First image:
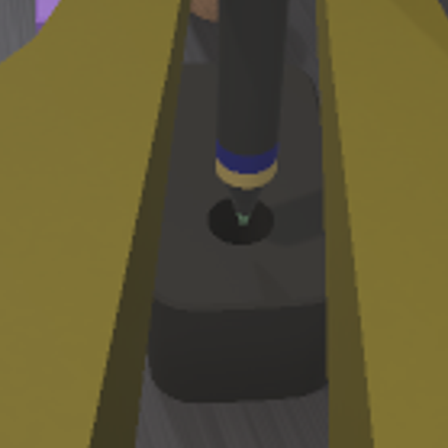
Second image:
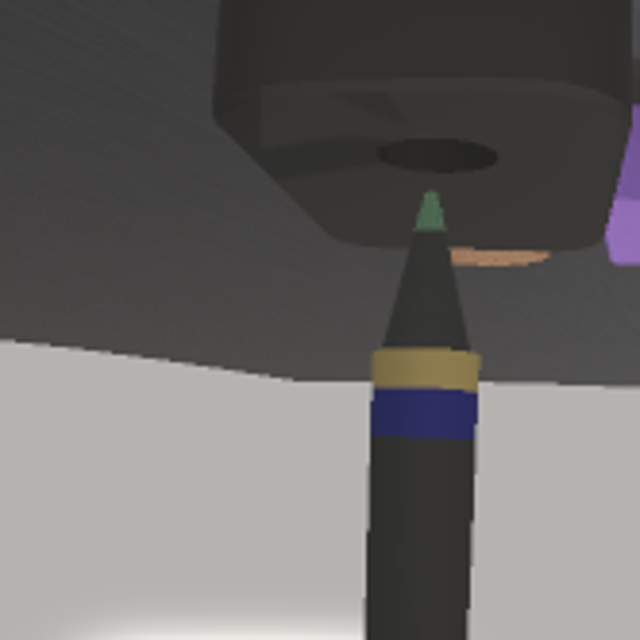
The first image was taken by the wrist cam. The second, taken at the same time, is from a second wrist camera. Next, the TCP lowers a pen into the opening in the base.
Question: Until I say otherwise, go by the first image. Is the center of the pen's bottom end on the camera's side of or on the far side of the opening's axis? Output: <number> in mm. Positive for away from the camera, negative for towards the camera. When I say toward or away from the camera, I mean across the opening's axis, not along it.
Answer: -5

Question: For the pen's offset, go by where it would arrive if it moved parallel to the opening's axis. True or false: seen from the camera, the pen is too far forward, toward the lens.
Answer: True

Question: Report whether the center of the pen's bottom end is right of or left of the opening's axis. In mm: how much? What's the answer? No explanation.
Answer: 1 mm right
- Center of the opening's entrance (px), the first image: (240, 220)
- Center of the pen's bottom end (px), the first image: (243, 222)
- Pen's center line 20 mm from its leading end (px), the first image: (246, 151)
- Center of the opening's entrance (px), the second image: (437, 156)
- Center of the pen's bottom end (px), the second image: (431, 192)
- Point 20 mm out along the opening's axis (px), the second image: (431, 343)
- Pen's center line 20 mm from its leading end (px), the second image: (424, 392)
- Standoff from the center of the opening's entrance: 5 mm
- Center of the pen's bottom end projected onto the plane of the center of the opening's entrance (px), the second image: (432, 142)
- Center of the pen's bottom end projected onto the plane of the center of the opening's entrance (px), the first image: (242, 239)
